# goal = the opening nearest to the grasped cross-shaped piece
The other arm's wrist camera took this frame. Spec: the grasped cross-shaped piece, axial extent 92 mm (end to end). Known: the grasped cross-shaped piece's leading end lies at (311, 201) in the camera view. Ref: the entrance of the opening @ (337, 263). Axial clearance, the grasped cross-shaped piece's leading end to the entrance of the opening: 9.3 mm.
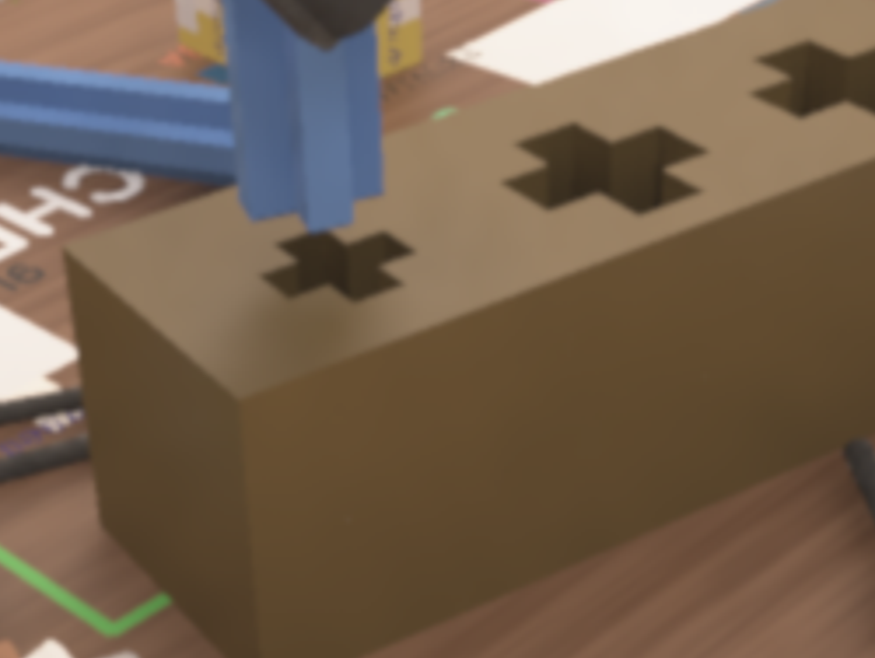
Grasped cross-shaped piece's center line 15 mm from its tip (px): (304, 101)
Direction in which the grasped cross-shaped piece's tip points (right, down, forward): [0.12, 0.82, 0.56]
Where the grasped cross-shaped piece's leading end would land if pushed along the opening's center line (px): (314, 260)

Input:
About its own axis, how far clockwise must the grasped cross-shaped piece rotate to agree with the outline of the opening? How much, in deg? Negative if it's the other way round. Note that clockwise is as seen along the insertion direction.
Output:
-15

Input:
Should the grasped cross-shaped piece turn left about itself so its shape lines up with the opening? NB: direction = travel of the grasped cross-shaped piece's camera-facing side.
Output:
No

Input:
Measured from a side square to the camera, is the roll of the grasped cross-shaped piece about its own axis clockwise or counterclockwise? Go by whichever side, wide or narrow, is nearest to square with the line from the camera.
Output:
Counterclockwise

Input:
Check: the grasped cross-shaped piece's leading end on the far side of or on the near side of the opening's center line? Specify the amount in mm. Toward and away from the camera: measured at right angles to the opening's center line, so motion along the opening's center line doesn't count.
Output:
1.5 mm to the far side

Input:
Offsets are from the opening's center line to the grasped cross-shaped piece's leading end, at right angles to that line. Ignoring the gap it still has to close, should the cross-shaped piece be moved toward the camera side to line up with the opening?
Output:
Yes
